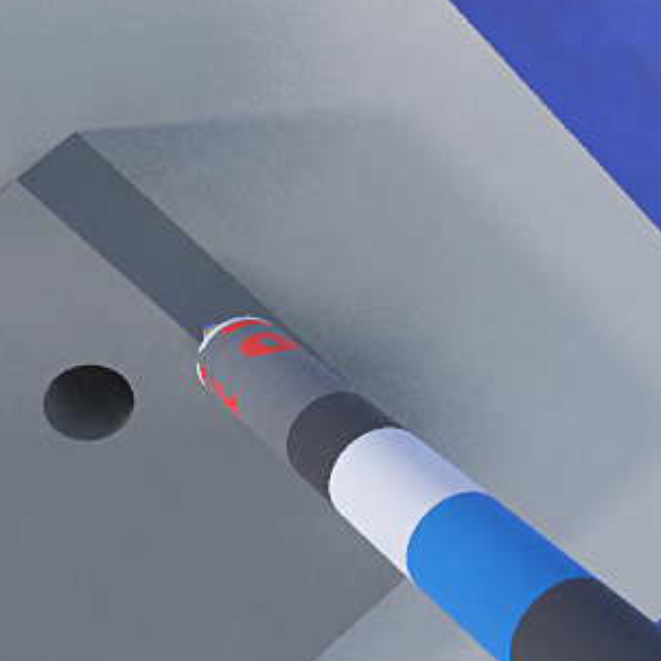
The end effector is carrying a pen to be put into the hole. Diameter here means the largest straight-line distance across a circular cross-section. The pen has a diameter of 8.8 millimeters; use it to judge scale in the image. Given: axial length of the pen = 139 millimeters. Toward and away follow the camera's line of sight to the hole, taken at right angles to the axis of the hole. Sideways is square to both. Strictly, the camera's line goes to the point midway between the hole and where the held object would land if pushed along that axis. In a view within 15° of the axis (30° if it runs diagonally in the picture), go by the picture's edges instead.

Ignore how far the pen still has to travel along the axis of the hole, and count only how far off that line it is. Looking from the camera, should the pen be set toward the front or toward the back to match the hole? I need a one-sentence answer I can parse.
It should be set toward the back.
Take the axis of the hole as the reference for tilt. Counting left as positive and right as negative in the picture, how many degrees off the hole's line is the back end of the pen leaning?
-21°
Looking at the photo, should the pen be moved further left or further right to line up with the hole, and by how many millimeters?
Further left, 8.1 mm
